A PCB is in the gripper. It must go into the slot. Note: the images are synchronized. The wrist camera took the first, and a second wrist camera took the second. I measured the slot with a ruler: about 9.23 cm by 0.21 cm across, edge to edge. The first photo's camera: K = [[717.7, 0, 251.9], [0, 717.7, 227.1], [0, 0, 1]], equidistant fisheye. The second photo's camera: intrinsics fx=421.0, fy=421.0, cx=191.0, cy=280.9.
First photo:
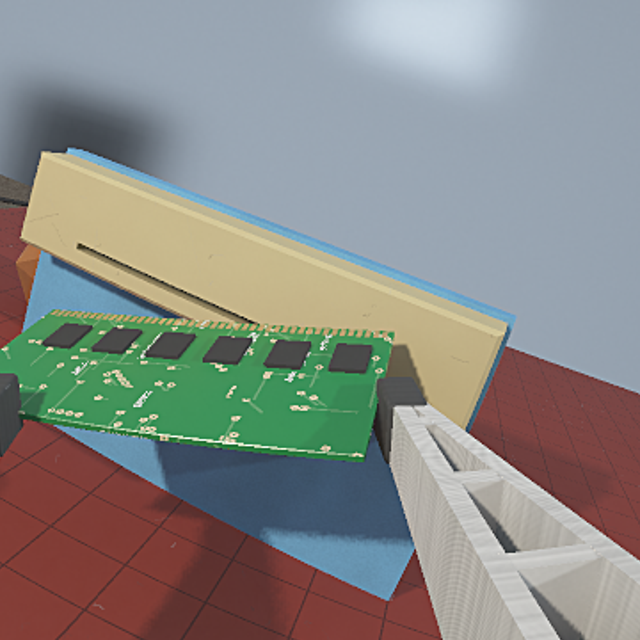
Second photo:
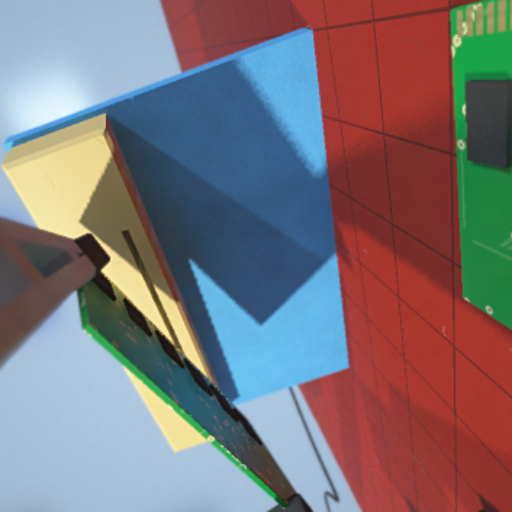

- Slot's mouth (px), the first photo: [207, 305]
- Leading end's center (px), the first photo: [210, 323]
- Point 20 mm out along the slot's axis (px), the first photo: [171, 315]
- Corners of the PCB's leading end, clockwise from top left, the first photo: [60, 309], [384, 330], [384, 336], [61, 314]
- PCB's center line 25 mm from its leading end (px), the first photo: [173, 369]
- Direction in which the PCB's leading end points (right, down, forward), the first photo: [0.27, -0.29, 0.92]
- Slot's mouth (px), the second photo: [173, 336]
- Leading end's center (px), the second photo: [172, 345]
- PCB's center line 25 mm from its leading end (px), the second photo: [195, 388]
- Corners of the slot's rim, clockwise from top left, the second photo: [123, 236], [130, 234], [208, 406], [204, 408]
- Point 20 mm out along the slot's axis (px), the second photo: [181, 378]
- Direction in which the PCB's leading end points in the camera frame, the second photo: [-0.30, -0.34, 0.89]
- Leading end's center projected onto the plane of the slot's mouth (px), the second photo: [167, 321]
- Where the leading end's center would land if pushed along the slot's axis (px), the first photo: [230, 316]
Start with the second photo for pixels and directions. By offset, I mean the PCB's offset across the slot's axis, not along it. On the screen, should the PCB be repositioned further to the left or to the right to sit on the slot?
It should be repositioned further to the right.
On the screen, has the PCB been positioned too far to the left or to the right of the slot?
It has been positioned too far to the left.
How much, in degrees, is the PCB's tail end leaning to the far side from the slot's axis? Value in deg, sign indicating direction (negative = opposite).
-13
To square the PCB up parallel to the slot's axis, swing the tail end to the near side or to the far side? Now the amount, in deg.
13 degrees to the far side
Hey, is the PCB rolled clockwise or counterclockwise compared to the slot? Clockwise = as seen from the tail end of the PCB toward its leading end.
Counterclockwise
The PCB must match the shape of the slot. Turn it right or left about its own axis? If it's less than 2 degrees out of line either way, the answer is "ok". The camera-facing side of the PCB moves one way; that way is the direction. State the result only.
Right
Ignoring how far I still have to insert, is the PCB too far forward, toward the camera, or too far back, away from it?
It's too far forward.
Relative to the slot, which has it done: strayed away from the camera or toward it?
toward
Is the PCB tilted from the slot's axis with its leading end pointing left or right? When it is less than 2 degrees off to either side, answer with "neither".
Left
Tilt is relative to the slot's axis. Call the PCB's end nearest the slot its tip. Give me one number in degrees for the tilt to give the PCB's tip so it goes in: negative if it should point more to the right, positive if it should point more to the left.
-10°
